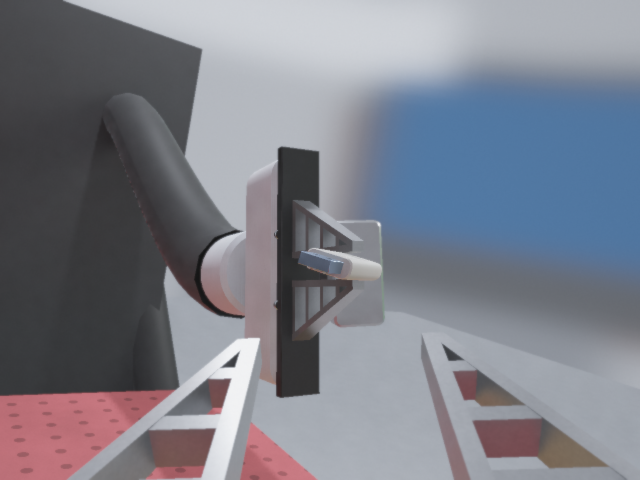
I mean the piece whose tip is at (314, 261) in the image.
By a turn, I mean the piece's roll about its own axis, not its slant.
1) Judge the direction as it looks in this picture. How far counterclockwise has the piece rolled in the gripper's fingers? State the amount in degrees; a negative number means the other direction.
-17.8
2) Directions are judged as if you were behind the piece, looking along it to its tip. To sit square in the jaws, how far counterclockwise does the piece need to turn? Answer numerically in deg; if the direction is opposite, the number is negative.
-17.8
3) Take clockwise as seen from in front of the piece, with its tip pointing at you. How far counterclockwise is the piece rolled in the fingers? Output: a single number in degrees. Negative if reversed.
-17.8
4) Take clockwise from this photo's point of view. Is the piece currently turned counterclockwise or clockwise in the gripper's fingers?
clockwise
